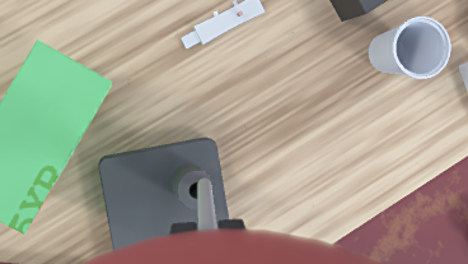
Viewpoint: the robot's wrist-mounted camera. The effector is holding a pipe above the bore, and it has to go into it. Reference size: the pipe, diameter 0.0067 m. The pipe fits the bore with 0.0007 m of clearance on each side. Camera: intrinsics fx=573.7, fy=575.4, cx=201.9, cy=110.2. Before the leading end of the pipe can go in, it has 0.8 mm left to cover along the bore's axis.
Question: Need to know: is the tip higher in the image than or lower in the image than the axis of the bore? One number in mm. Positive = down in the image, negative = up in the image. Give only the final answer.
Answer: -2.8

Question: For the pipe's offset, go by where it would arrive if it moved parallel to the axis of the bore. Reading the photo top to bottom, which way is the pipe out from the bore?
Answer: Toward the top

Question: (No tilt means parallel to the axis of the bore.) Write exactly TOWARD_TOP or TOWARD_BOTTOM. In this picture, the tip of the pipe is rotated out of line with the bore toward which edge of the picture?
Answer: TOWARD_TOP

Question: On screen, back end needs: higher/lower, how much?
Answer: Higher, 1.9°

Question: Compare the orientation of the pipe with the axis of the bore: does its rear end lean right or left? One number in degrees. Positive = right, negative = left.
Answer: -8.4

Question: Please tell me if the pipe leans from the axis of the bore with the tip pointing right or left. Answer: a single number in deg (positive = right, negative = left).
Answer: 8.4

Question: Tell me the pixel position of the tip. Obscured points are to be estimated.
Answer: [204, 184]

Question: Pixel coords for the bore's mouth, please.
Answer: [196, 190]

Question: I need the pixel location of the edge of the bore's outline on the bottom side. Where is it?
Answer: [196, 198]

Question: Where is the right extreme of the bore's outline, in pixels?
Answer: [205, 190]

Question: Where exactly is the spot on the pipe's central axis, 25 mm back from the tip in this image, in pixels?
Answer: [205, 195]

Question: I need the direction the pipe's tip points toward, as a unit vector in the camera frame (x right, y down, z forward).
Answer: [-0.01, -0.06, 1.00]

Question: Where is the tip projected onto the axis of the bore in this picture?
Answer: [197, 190]

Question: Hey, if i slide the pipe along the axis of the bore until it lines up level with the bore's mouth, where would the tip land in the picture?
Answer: [204, 184]

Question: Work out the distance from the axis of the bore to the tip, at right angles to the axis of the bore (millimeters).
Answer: 4.6
